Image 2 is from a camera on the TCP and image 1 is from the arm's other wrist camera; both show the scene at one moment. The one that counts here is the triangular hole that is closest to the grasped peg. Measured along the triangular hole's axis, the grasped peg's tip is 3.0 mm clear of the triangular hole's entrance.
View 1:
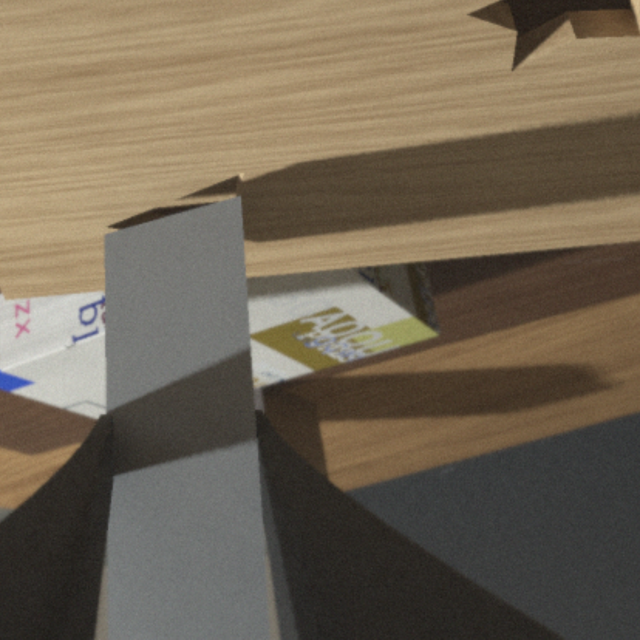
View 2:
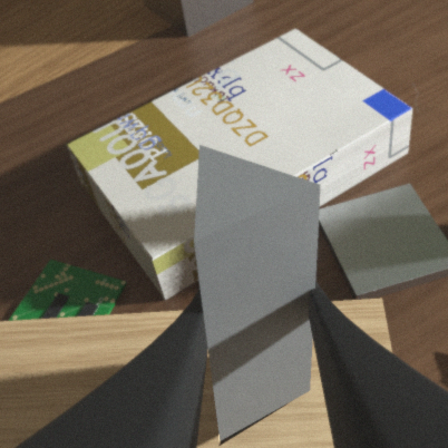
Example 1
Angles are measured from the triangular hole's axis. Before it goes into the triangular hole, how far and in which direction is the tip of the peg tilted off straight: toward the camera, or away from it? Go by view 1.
4° toward the camera

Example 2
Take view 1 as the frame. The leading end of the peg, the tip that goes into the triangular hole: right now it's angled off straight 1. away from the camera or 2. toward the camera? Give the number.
2

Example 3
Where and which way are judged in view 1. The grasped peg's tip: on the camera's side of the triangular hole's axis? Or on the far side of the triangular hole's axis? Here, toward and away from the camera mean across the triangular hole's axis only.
Camera's side

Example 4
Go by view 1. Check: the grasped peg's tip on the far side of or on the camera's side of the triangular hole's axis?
Camera's side

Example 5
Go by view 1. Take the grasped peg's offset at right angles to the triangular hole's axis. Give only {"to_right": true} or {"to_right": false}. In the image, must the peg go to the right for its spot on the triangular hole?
{"to_right": true}

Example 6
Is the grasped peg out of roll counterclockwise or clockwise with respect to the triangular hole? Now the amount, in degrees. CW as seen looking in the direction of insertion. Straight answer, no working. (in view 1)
0°

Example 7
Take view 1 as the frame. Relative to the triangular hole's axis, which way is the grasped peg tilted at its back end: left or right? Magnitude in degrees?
4° left

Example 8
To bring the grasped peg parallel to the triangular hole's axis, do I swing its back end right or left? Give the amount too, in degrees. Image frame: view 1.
4° right
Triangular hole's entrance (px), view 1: (194, 218)
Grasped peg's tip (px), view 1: (192, 230)
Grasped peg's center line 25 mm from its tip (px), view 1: (198, 361)
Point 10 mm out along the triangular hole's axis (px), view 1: (200, 266)
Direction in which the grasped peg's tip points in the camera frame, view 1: [-0.01, -0.93, 0.36]
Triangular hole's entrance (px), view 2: (248, 393)
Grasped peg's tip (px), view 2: (250, 391)
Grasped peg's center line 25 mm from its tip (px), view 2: (247, 338)
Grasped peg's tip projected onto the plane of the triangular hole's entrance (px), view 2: (251, 396)
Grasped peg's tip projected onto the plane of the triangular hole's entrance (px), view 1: (190, 216)

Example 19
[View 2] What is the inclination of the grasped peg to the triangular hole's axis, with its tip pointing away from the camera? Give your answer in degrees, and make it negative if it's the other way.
-4

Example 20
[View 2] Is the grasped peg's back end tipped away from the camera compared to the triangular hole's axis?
Yes

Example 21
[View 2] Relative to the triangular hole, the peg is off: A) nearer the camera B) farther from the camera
A

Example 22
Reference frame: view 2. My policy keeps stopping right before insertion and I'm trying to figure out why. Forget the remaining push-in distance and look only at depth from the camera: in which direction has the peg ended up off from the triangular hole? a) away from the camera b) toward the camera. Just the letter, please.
b
